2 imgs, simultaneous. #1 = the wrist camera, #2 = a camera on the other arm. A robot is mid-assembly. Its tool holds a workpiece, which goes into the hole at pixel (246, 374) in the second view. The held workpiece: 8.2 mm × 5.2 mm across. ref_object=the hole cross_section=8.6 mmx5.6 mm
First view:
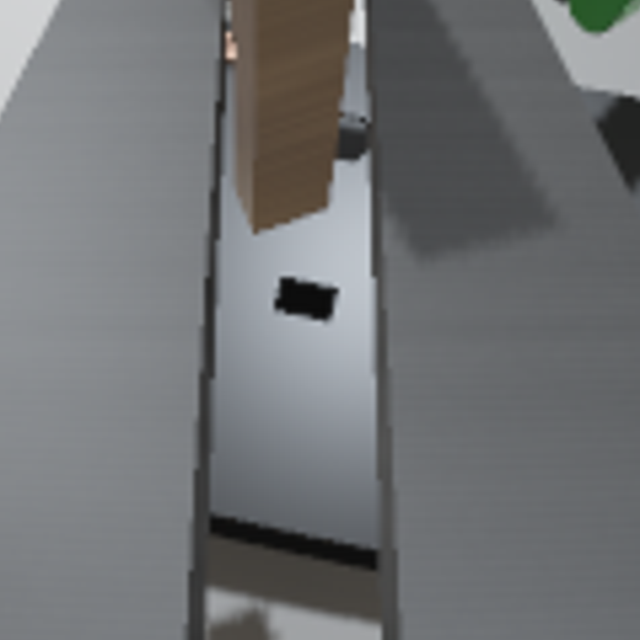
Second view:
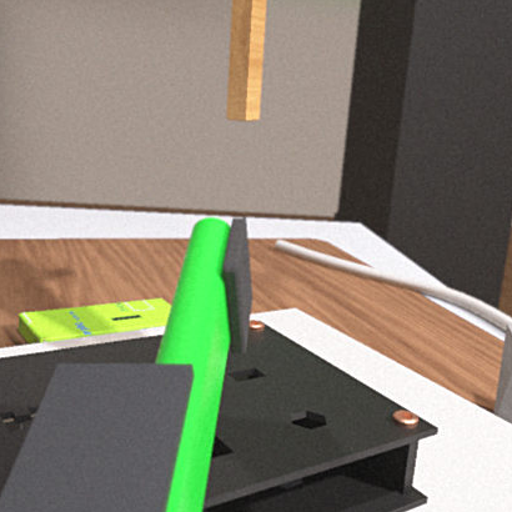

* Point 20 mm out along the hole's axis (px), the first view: (307, 249)
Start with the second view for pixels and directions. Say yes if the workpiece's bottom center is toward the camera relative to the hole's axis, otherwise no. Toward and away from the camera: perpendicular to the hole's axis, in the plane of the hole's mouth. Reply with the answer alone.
No
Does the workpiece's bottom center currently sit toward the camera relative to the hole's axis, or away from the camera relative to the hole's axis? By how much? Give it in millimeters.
Away, 10 mm
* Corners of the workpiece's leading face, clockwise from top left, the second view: (226, 119), (240, 118), (259, 120), (245, 121)
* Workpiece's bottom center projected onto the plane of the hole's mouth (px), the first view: (284, 376)
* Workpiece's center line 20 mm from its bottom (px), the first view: (286, 115)
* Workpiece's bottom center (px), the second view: (242, 119)
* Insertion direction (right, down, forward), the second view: [-0.10, 0.97, 0.21]
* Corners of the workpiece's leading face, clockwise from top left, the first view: (235, 192), (309, 167), (328, 210), (253, 236)
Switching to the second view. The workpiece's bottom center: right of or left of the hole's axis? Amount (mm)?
Left, 6 mm
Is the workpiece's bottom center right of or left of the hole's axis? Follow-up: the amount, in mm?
Left, 6 mm
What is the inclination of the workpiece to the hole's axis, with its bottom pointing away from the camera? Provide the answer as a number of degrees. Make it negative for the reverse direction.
+0.8
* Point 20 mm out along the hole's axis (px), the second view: (253, 300)
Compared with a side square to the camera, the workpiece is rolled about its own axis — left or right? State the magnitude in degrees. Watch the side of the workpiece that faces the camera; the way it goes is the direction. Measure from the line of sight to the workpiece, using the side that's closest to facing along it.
Left, 24.5°
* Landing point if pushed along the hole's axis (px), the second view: (224, 357)
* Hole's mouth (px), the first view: (305, 299)
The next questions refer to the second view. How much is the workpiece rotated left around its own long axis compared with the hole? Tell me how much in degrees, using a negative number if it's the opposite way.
-34.5
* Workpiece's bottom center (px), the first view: (282, 201)
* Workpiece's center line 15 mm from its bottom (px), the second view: (246, 58)
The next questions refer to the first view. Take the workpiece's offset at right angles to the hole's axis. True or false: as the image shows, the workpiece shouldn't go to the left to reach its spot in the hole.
True
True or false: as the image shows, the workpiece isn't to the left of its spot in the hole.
False
